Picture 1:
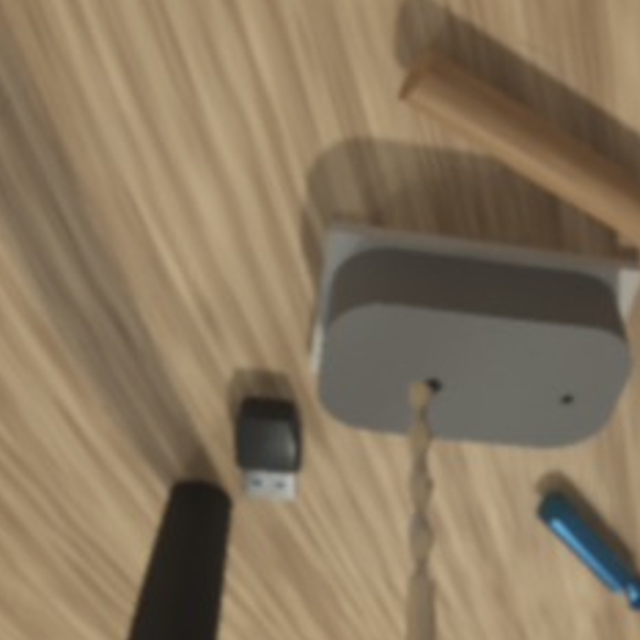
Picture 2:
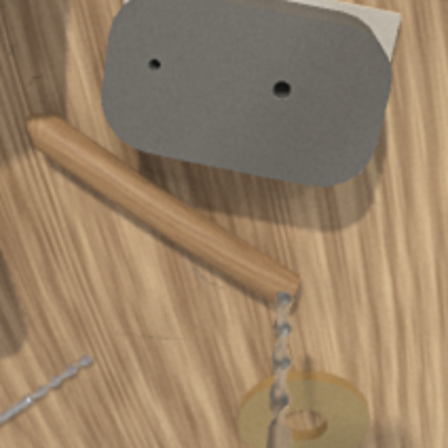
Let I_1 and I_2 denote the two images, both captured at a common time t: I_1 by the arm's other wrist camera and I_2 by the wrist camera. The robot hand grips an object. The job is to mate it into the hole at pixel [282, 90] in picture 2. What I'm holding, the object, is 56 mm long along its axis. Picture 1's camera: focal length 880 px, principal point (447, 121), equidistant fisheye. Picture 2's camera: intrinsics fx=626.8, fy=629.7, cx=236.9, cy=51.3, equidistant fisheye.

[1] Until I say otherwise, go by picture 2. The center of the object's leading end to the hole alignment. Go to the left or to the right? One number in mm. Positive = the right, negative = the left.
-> -2.2
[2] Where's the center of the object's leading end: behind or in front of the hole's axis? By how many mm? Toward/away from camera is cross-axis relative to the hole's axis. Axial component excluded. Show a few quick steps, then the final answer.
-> Picture 2: leading end at (285, 295), hole at (282, 90)
Picture 1: leading end at (420, 386), hole at (432, 386)
Let g be the gap along the axis, d the offset away from picture 2's camera, and s the offset to the right in picture 2
s ≈ 2.2 mm
In picture 2 it looks 34.1 mm out along the axis: 0.29 g + 0.96 d - 0.03 s = 34.1
In picture 1 it looks 0.0 mm out along the axis: 0.73 g - 0.68 d - 0.02 s = 0.0
Solving: g = 25.9 mm, d = 27.8 mm
=> behind, 27.8 mm
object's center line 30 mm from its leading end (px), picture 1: (421, 577)
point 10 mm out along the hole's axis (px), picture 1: (433, 428)
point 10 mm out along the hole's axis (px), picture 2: (280, 107)
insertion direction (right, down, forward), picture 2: [0.09, -0.23, 0.97]
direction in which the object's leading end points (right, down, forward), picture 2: [0.09, -0.23, 0.97]
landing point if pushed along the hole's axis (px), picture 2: (287, 221)
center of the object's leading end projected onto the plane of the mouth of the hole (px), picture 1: (421, 265)
